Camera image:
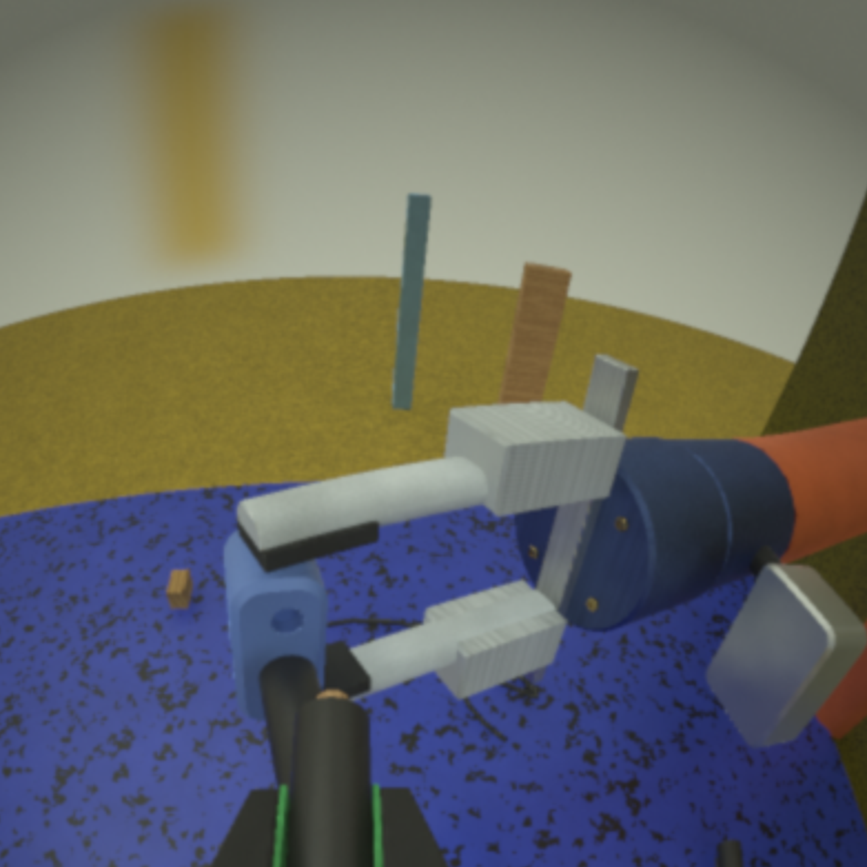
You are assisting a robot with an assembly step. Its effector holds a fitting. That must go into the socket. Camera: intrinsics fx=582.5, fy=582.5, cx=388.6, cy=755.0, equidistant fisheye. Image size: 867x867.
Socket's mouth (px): [287, 621]
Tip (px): [332, 701]
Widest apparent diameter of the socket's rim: 32 px
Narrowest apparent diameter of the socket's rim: 24 px
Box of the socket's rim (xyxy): [271, 608, 303, 634]
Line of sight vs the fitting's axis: 50°
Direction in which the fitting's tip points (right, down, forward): [-0.04, -0.82, 0.57]
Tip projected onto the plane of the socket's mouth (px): [310, 621]
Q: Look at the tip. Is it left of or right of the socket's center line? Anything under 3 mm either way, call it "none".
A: Right
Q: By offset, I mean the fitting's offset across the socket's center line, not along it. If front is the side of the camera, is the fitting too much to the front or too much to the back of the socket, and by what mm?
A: Too much to the back, 1.6 mm.
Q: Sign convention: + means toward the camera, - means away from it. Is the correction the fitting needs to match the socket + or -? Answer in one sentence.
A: The correction is +.
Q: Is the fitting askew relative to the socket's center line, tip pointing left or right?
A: Right
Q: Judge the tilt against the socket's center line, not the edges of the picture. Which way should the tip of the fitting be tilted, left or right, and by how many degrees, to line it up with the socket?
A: Left, 13 degrees
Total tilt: 13°
